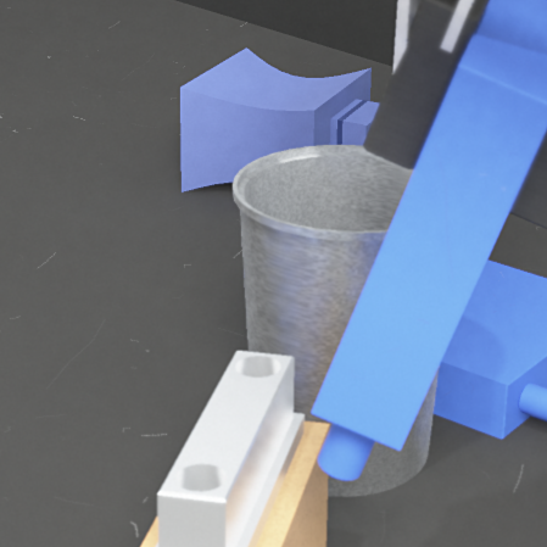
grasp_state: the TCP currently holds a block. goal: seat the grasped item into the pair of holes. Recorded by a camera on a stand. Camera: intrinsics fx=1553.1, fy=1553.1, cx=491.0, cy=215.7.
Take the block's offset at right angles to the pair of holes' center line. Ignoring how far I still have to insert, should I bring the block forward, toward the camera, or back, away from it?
I should bring it back.

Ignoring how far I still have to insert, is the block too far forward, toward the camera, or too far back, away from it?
It's too far forward.

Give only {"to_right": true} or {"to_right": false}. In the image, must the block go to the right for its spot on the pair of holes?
{"to_right": false}

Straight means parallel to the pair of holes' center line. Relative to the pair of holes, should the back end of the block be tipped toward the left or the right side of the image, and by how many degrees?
Toward the left side, 18.6 degrees

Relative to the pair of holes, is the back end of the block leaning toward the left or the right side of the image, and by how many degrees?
Toward the right side, 18.6 degrees

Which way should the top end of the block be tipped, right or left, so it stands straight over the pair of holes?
It should be tipped left.

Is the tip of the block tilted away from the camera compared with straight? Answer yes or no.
yes

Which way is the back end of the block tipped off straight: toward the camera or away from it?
The back end is tipped toward the camera.
